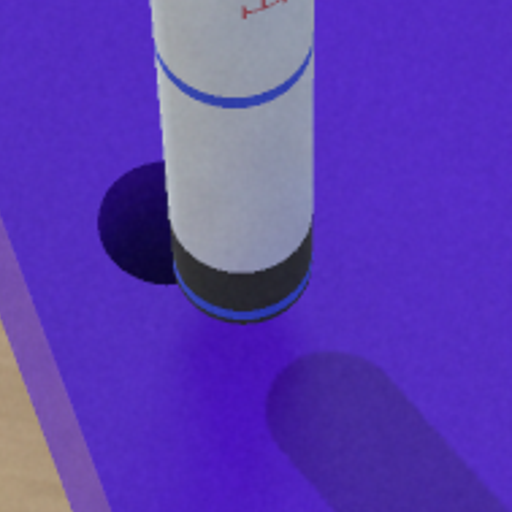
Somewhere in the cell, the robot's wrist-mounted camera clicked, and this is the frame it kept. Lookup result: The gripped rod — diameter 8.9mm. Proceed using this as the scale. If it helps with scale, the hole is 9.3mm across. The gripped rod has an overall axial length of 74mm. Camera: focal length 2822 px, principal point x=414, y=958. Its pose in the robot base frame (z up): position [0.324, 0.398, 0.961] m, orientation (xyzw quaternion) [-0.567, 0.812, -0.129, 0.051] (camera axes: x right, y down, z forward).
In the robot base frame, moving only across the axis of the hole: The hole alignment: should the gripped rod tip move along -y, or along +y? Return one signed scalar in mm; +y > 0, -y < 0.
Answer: 3
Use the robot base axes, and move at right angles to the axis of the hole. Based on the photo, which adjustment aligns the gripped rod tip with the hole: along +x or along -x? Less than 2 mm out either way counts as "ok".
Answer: +x
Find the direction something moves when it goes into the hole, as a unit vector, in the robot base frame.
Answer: [0.00, 0.00, -1.00]
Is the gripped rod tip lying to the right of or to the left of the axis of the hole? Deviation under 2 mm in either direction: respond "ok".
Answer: right
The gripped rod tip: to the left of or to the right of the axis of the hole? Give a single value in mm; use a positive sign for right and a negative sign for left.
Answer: 5
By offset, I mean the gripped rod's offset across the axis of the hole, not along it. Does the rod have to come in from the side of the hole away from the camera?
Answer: No
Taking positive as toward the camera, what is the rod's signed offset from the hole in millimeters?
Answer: +7 mm
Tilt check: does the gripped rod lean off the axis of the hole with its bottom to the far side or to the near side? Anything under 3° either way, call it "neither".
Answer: neither
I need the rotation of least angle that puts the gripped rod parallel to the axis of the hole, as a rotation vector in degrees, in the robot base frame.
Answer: [2, 0, 0]
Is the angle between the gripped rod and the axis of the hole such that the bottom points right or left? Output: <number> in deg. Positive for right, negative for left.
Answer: 1
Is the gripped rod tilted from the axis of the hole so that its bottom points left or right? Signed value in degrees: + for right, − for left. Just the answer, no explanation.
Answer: 1
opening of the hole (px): x=167, y=222
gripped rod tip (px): x=243, y=261
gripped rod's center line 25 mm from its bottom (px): x=233, y=38
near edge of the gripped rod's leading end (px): x=244, y=324
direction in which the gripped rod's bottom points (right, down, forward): [-0.04, 0.26, 0.96]
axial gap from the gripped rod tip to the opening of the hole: 7 mm
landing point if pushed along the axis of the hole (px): x=242, y=311
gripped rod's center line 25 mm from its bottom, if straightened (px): x=245, y=35
